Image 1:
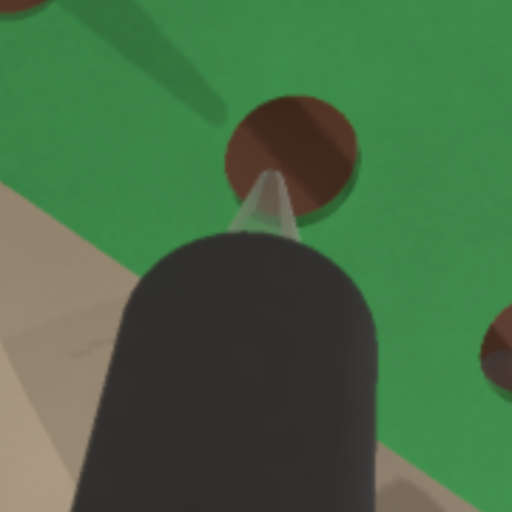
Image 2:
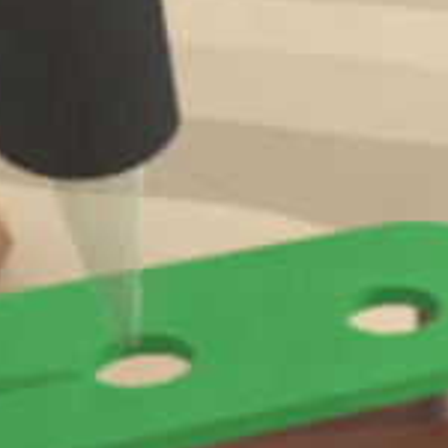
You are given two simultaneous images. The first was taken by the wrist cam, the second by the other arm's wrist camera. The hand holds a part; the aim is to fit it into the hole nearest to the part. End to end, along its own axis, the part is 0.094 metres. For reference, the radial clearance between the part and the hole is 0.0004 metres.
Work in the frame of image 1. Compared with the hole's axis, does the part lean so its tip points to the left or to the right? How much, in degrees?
9 degrees right
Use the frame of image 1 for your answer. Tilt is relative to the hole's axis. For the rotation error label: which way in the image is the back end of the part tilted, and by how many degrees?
Left, 9°
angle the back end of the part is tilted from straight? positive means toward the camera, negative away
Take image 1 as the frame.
-3°
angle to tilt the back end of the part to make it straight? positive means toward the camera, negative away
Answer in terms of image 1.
+3°
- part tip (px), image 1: (271, 181)
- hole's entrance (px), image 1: (292, 163)
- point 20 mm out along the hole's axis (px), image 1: (318, 257)
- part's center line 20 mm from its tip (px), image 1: (253, 304)
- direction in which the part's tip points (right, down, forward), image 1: [0.12, -0.62, 0.77]
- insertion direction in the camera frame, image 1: [-0.02, -0.55, 0.83]
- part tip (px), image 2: (128, 344)
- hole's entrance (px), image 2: (141, 359)
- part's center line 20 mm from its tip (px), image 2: (97, 182)
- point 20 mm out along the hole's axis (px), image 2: (115, 186)
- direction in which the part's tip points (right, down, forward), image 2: [-0.02, 0.72, 0.70]
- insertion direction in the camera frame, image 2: [-0.01, 0.82, 0.57]
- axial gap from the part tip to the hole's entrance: 3.0 mm
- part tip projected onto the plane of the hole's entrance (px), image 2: (132, 368)
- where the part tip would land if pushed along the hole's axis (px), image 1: (268, 169)
